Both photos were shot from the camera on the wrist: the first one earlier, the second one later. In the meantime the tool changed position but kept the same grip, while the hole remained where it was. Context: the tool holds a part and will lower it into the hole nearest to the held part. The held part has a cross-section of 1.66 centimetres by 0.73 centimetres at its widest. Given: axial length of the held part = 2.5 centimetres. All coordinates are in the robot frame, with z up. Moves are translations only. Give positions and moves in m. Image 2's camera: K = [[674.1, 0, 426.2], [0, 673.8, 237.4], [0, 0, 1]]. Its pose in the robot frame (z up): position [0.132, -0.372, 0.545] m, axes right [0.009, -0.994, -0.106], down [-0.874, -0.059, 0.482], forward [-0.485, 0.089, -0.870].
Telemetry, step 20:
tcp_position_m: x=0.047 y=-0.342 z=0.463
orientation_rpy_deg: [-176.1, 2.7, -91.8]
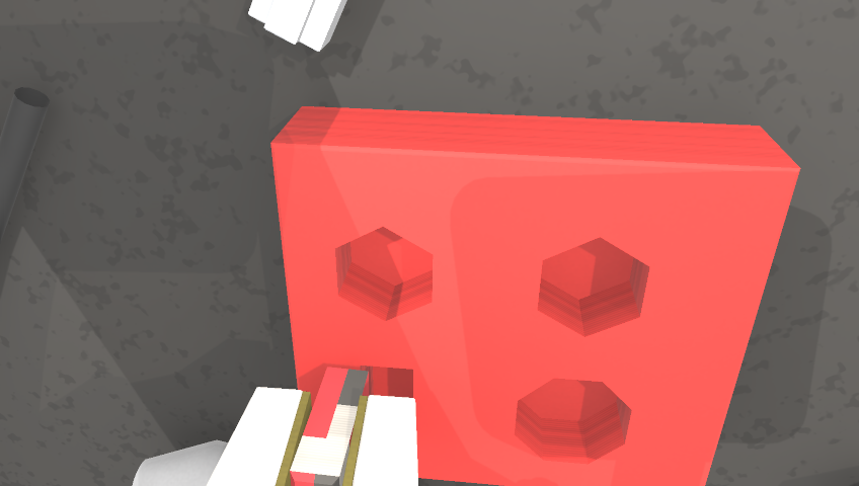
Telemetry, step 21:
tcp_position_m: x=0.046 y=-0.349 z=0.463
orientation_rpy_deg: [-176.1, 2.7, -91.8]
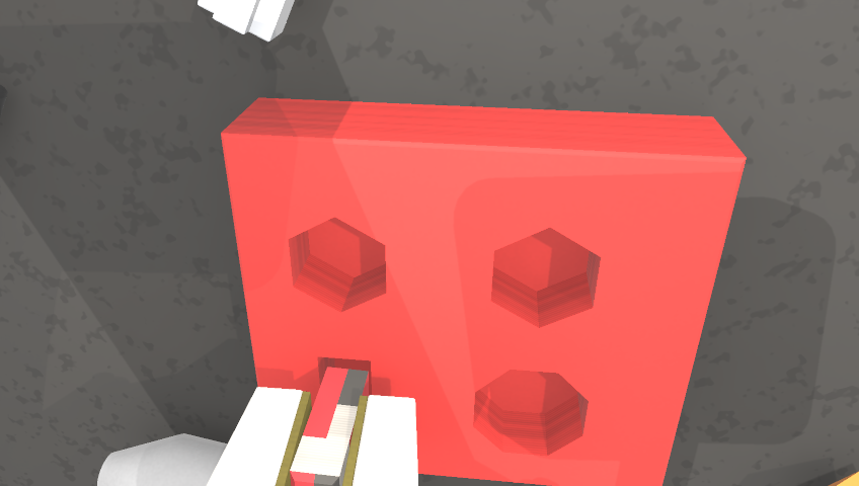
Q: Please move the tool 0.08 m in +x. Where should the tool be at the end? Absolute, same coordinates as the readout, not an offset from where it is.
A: x=0.126 y=-0.349 z=0.463
